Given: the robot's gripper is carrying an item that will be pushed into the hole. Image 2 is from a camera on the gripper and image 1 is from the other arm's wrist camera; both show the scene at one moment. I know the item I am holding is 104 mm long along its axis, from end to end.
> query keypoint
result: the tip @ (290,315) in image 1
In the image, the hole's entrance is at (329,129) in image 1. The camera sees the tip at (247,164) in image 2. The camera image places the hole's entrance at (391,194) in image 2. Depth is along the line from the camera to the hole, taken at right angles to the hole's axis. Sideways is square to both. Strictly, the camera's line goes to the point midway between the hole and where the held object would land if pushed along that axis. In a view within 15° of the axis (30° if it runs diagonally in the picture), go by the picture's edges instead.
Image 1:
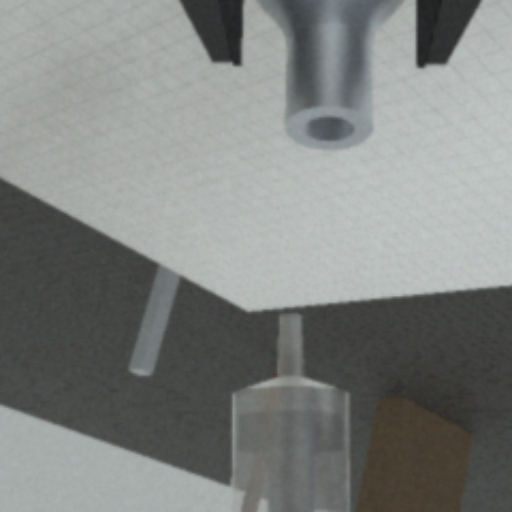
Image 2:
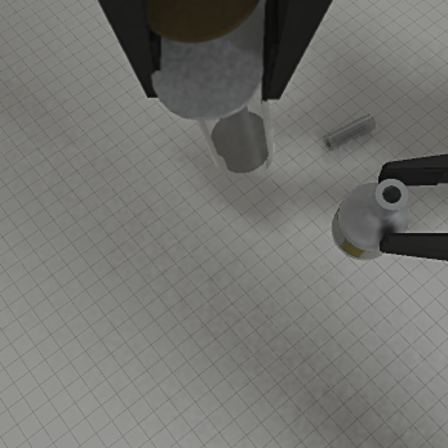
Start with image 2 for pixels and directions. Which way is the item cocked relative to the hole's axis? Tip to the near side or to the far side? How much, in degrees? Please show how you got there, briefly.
Tip at (247,164)
50 mm back along its center line: (230,103)
If it were straight, that would be at (247,100)
The difference has a component of 8.0 px to the near side
At about 3.42 px/mm, that's 8.0 / 3.42 = 2.3 mm
Its tail end leans asin(2.3 / 50) = 3° that way, so its tip points to the far side
Answer: 3° to the far side
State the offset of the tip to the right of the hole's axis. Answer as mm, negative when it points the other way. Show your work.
Tip at (247,164), hole at (391,194)
Gap along the axis ≈ 9.7 mm
Pushed straight in, it lands at (247,173)
Its miss has a component of 142.2 px left
Scale that way ≈ 2.7 px/mm
Offset = 142.2 / 2.7 = 52.7 mm
Answer: -52.7
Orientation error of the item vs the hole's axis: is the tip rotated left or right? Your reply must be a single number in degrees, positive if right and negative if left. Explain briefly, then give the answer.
Tip at (247,164)
50 mm back along its center line: (230,103)
If it were straight, that would be at (247,100)
The difference has a component of 14.4 px left
At about 3.58 px/mm, that's 14.4 / 3.58 = 4.0 mm
Its tail end leans asin(4.0 / 50) = 5° that way, so its tip points right
Answer: 5
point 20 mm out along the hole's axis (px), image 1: (328,265)
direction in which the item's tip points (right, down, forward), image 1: [-0.01, -0.97, 0.23]
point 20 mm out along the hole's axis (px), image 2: (406,176)
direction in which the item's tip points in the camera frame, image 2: [0.14, 0.18, 0.97]
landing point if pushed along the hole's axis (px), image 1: (291,267)
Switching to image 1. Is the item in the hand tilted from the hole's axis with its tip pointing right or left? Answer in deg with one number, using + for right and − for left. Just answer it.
-1
